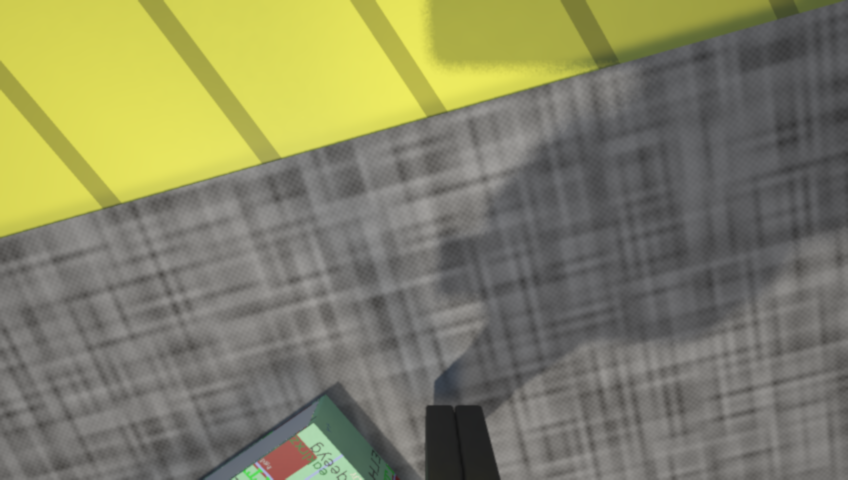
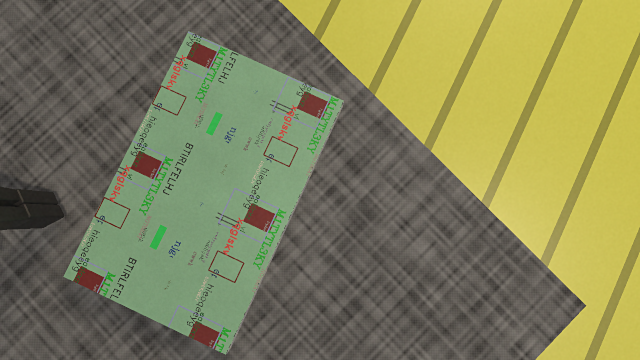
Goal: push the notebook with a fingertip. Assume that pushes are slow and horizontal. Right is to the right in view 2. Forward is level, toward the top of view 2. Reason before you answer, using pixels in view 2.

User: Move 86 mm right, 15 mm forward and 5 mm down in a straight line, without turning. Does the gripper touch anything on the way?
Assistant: Path of the gripper's tip: (47, 210) to (210, 182)
Height above the table: 8 mm to 3 mm
After 21 mm, a finger hits the notebook at (97, 209).
Answer: Yes.
